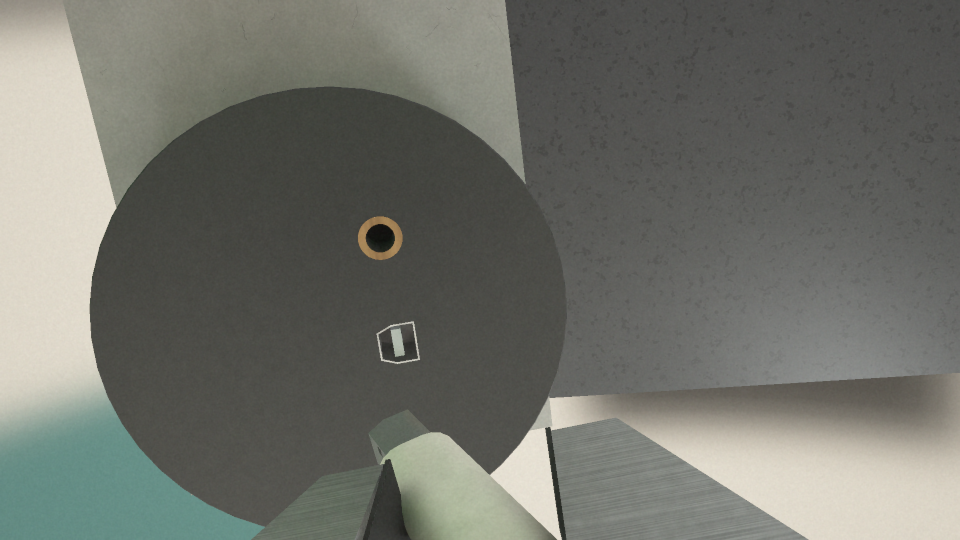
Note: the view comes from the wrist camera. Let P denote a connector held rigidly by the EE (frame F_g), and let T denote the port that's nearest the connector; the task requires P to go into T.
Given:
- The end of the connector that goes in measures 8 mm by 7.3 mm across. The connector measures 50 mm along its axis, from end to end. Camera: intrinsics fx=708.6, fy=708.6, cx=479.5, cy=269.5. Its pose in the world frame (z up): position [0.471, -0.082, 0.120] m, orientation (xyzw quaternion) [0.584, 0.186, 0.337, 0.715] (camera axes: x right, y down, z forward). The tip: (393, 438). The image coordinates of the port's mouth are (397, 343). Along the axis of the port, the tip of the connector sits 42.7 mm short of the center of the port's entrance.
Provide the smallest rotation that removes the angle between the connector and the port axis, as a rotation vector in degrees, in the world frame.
[1, 1, 17]

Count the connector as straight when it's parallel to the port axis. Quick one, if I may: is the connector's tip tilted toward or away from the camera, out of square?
Away

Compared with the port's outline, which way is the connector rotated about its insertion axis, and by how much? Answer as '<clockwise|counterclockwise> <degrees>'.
counterclockwise 5.9

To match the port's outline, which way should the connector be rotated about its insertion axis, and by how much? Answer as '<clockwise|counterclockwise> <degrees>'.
clockwise 5.9

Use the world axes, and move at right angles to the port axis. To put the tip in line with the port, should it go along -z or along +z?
-z

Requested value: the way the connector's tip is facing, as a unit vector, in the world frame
[0.33, -0.94, 0.02]

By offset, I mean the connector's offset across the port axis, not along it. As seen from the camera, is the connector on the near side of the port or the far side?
far

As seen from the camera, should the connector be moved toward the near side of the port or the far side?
near

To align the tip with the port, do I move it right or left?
Right

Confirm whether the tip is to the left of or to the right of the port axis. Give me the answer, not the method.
Left

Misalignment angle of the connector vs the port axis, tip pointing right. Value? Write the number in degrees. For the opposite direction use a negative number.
-16.6

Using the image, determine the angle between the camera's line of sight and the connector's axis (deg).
28.9°

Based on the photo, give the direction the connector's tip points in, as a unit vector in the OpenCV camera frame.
[-0.42, -0.16, 0.89]

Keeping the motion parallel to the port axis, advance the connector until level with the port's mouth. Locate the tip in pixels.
(386, 351)
